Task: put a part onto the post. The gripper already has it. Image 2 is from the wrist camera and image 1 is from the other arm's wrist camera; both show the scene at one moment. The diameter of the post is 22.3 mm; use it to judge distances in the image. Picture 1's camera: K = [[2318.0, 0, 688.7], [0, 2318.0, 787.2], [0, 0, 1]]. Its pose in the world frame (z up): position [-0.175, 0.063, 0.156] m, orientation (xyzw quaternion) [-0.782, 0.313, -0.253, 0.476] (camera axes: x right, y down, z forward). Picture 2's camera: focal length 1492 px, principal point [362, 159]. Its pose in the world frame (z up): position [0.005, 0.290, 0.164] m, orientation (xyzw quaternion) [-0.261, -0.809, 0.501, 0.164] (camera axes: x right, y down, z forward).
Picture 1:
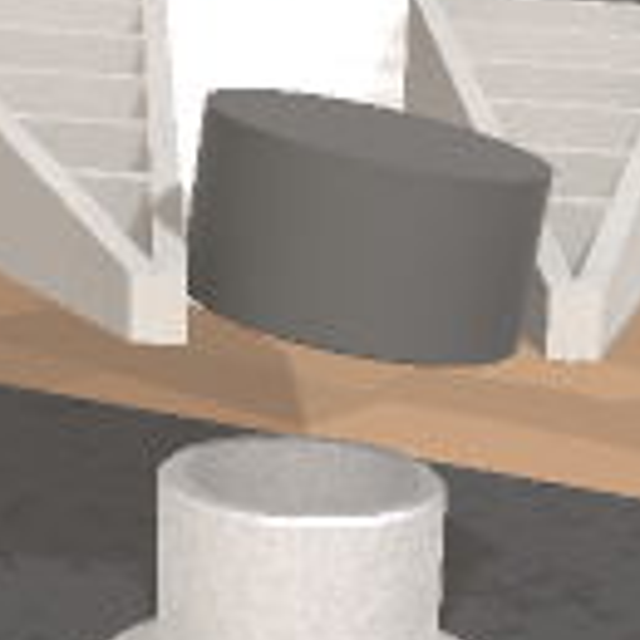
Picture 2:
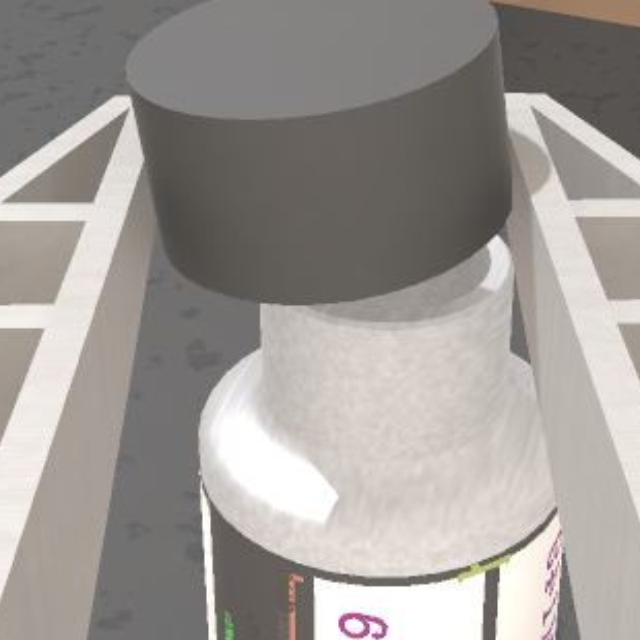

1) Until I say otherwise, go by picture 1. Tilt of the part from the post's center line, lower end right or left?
Left
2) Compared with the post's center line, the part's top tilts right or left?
Right
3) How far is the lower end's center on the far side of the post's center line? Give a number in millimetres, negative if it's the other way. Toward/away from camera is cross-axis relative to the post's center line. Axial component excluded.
+11
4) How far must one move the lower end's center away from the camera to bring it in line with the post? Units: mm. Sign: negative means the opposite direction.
-11
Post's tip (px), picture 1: [303, 474]
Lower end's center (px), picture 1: [351, 314]
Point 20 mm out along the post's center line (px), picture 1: [310, 217]
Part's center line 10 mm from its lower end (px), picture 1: [372, 191]
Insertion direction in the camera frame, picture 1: [-0.10, 0.90, 0.42]
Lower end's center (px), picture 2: [337, 211]
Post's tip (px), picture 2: [386, 256]
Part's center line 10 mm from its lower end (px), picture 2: [319, 94]
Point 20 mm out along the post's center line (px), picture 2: [389, 43]
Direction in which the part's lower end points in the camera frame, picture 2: [0.13, 0.89, 0.44]
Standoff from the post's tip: 10 mm
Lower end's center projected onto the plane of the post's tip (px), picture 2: [337, 322]
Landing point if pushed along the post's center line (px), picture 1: [346, 436]
